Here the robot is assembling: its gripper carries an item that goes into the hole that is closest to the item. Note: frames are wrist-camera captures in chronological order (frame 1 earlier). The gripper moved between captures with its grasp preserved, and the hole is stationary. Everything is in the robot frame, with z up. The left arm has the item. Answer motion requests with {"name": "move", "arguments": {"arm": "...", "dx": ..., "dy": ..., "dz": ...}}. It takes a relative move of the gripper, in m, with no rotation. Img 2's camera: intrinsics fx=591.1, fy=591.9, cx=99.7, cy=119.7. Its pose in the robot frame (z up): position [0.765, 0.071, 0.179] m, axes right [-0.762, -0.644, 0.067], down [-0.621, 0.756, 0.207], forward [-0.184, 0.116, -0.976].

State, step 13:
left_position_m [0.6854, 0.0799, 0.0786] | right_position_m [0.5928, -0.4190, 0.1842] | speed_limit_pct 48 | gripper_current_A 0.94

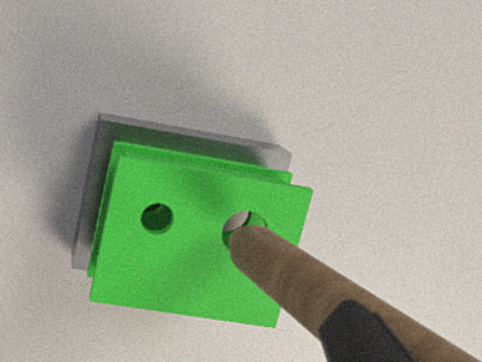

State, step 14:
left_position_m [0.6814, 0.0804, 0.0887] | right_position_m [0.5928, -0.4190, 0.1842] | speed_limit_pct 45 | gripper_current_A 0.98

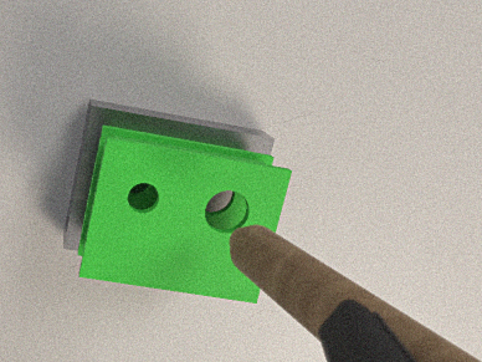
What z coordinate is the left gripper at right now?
0.0887 m
